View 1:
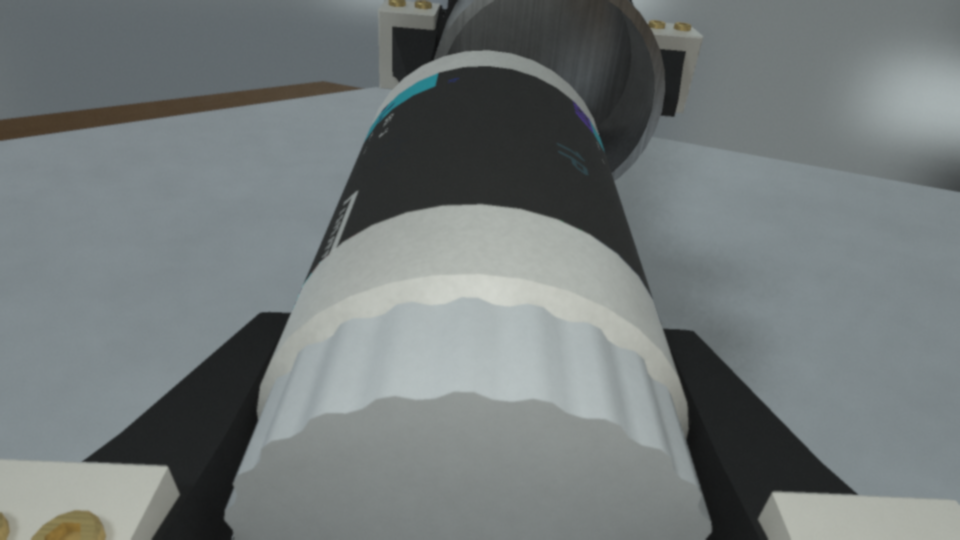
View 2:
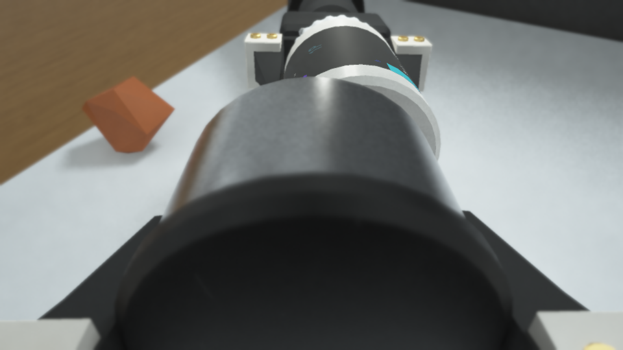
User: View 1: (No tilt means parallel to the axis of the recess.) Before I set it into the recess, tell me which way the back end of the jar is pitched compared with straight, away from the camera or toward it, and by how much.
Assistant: Away from the camera by 2°
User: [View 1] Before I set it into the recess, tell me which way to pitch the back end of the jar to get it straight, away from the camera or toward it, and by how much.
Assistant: Toward the camera by 2°
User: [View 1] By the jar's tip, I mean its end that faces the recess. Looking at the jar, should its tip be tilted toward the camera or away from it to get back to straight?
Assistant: away
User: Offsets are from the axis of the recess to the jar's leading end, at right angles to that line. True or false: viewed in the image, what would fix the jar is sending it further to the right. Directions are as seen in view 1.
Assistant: True
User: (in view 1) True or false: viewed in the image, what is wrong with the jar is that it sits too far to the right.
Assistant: False
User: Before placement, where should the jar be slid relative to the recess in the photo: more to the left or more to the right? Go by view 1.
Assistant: It should be slid more to the right.
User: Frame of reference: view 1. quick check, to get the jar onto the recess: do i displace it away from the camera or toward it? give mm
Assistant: toward the camera, 4.8 mm
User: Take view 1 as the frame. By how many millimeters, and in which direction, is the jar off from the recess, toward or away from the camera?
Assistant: 4.8 mm away from the camera
